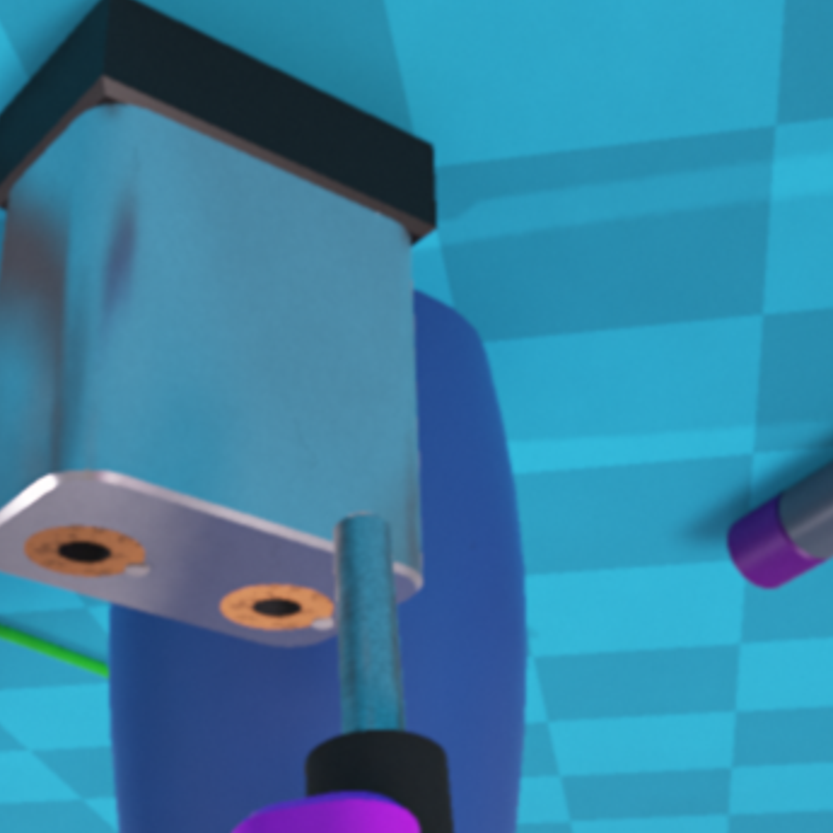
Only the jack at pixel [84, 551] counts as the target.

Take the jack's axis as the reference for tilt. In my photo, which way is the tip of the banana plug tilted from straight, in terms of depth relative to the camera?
Away from the camera
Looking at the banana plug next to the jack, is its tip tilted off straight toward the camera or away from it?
Its tip is tilted off away from the camera.
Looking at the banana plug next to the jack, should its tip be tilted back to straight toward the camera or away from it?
Its tip should be tilted back toward the camera.
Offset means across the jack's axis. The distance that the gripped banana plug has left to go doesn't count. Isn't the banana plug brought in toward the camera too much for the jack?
Yes
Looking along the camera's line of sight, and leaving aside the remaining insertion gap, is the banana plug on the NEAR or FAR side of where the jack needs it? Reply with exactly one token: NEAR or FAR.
NEAR
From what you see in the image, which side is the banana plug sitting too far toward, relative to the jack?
The right
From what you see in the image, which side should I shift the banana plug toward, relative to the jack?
The left
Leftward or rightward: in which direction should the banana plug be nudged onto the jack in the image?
Leftward
